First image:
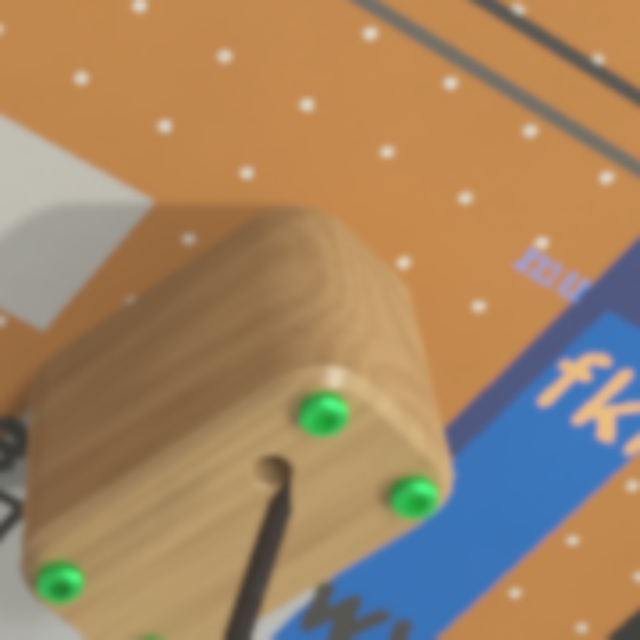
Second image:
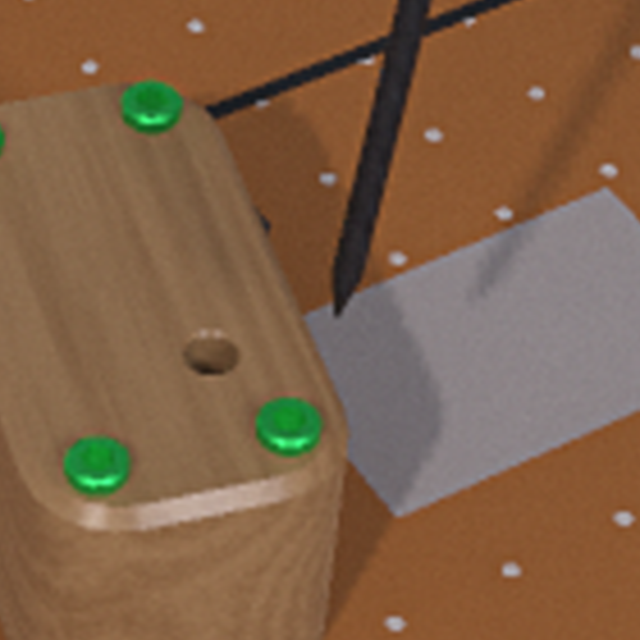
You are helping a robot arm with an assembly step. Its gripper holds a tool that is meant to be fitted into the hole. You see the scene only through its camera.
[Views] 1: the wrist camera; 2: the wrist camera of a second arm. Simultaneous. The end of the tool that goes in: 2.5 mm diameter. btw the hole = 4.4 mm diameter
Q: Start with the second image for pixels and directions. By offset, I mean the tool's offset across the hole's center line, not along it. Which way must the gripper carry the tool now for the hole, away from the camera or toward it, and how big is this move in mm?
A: Away from the camera, 3.8 mm.
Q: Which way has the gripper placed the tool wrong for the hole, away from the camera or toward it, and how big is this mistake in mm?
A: Toward the camera, 3.8 mm.
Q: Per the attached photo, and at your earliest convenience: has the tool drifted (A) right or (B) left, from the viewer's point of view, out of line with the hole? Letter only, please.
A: A
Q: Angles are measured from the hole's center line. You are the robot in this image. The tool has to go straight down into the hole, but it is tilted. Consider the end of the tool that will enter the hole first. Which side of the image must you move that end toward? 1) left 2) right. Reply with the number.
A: 2
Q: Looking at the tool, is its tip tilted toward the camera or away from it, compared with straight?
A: toward
